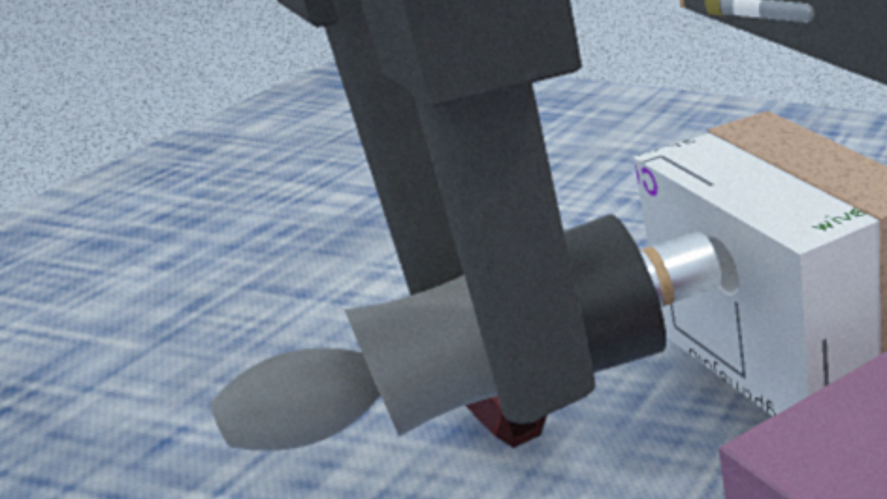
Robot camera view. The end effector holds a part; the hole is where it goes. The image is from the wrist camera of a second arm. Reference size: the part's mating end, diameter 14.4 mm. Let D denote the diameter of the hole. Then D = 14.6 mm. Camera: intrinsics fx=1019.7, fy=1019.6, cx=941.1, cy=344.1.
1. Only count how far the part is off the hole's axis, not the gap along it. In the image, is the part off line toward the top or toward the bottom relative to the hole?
Toward the top

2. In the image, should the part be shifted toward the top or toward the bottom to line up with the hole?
Toward the bottom

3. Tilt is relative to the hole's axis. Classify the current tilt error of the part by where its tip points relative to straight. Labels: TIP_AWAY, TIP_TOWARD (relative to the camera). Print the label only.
TIP_TOWARD

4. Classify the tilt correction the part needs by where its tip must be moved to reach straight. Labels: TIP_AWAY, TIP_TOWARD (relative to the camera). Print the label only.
TIP_AWAY

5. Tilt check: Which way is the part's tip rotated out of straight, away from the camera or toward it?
The tip is rotated 9° toward the camera.

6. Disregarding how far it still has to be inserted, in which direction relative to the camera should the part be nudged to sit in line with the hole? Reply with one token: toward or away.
away

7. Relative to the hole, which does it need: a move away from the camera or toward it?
away

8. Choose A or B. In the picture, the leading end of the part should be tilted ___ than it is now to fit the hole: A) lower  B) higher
B
